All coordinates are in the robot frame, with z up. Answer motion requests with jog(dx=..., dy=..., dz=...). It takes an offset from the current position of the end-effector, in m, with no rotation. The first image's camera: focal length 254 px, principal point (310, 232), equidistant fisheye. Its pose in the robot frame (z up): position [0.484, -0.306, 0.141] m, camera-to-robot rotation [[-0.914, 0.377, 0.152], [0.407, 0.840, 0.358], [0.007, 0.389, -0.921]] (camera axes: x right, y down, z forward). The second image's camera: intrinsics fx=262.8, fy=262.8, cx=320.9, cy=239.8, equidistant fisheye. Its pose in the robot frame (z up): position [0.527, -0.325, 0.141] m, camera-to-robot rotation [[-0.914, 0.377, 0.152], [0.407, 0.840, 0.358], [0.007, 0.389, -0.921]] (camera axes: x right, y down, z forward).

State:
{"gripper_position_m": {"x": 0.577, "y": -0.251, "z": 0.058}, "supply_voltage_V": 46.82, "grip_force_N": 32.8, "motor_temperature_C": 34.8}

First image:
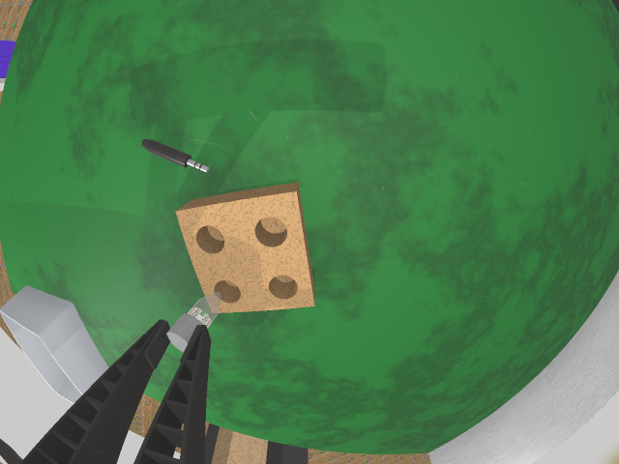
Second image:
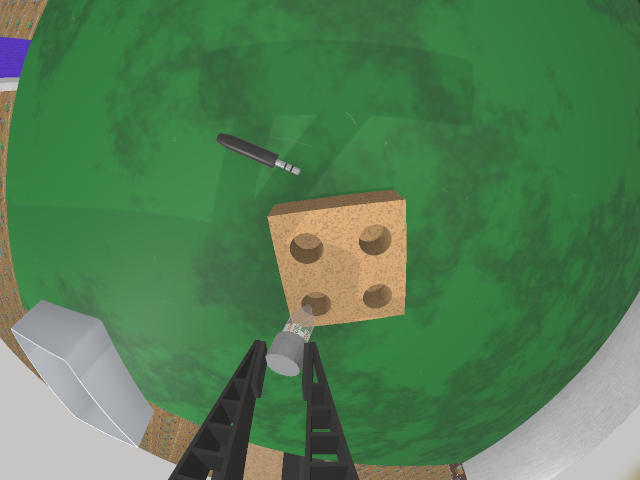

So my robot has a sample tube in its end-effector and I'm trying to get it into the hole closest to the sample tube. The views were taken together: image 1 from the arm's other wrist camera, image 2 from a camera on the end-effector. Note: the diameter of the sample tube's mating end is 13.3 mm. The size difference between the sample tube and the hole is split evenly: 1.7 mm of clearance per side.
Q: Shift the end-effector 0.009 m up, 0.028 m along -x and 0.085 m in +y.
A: jog(dx=-0.028, dy=0.085, dz=0.009)
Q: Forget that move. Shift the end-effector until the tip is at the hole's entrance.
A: jog(dx=-0.003, dy=0.003, dz=-0.004)
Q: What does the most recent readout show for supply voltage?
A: 46.82 V
